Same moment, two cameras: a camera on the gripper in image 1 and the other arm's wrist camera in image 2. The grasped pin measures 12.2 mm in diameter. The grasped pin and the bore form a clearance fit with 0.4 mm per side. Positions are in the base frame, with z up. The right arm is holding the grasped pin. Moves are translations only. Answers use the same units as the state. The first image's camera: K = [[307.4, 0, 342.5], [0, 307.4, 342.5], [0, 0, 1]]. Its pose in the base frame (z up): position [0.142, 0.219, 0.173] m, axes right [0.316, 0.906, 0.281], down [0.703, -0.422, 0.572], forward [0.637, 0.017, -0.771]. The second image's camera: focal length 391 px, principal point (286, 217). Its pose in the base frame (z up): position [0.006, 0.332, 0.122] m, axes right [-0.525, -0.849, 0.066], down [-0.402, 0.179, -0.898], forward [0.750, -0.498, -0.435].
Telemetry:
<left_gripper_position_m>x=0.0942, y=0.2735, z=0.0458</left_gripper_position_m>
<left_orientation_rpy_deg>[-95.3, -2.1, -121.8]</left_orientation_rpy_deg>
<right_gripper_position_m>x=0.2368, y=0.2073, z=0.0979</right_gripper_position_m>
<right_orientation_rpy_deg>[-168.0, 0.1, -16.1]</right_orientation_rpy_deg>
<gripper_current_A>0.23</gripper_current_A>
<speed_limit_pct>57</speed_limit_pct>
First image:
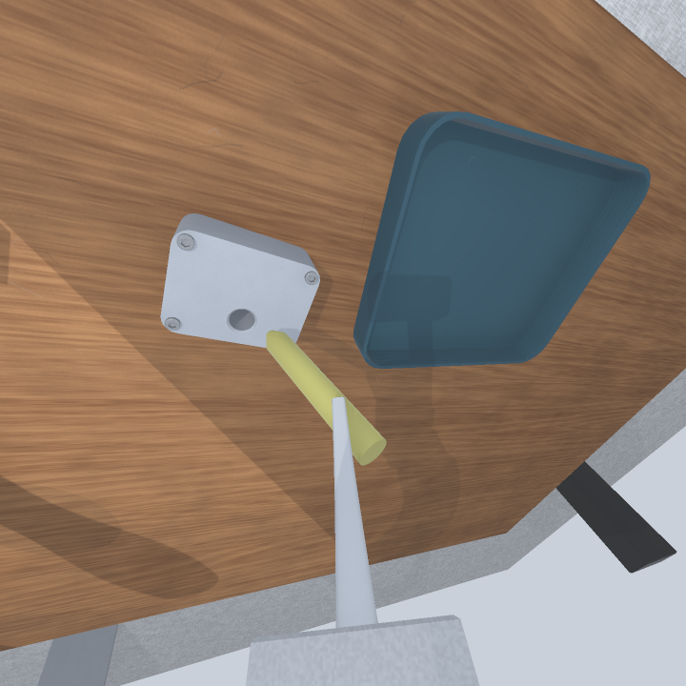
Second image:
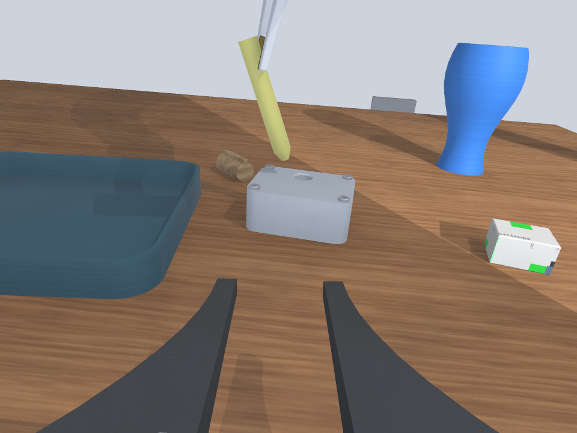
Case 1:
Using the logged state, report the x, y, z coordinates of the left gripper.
x=0.0942, y=0.2735, z=0.0458

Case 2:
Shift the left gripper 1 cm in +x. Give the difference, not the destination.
x=0.0100, y=0.0000, z=0.0000

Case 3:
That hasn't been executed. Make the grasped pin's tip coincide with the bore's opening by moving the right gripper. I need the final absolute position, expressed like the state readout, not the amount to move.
x=0.2295, y=0.1959, z=0.0861
